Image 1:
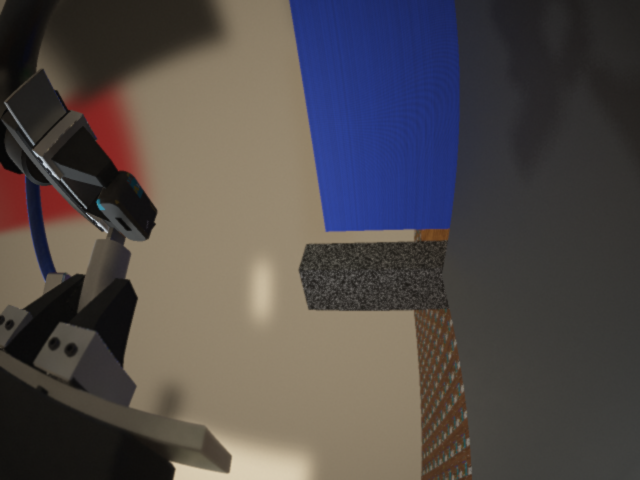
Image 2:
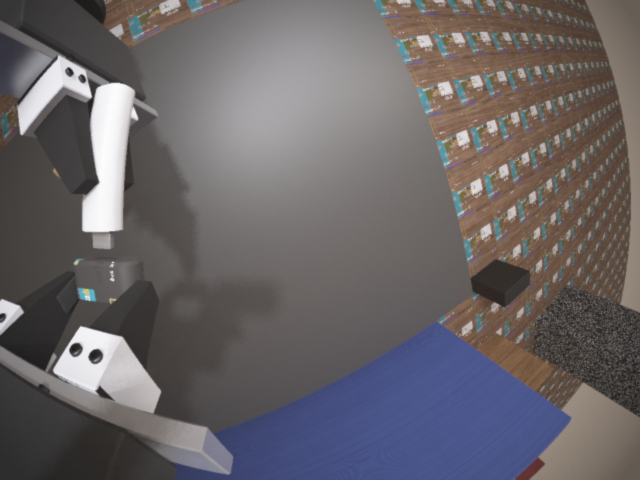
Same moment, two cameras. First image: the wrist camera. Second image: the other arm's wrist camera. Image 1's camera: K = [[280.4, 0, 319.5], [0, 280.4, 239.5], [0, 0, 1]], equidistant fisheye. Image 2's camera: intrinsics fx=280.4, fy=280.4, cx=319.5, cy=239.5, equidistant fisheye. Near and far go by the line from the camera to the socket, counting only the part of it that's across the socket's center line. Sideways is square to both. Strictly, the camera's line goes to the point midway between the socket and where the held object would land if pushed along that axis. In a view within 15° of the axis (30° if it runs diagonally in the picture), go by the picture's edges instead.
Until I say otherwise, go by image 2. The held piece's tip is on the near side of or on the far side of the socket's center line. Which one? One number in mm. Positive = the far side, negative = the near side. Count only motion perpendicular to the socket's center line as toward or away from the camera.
-1.3

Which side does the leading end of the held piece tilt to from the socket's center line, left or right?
Left

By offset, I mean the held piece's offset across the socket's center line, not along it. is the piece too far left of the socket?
yes

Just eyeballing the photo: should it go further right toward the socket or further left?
It should go further right.
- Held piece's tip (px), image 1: (117, 233)
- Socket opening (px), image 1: (123, 224)
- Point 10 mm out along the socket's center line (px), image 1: (116, 244)
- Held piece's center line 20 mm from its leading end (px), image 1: (105, 276)
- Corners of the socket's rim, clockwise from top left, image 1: (115, 217), (120, 217), (131, 230), (126, 230)
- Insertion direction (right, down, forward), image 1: [0.00, -0.87, 0.49]
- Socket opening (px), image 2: (106, 258)
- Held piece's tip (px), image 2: (103, 248)
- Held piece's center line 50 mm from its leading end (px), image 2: (109, 123)
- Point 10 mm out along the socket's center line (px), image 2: (104, 233)
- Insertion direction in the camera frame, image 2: [-0.01, 0.99, 0.12]
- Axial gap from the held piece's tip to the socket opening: 4.5 mm
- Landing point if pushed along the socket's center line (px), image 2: (104, 259)
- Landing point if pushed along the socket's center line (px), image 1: (121, 224)
